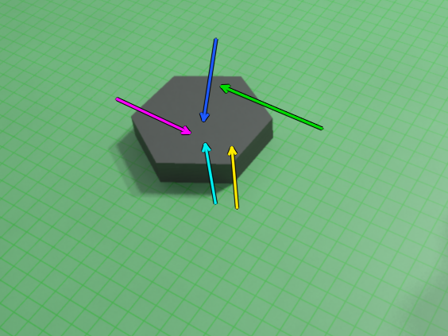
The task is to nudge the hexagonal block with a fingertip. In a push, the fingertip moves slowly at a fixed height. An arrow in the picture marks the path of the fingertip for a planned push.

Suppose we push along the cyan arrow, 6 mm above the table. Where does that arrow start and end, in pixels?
From (215, 203) to (205, 144)

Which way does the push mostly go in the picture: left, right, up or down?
up

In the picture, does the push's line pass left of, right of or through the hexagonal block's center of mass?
Through it

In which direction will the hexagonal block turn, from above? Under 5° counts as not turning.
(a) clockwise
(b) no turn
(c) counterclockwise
b
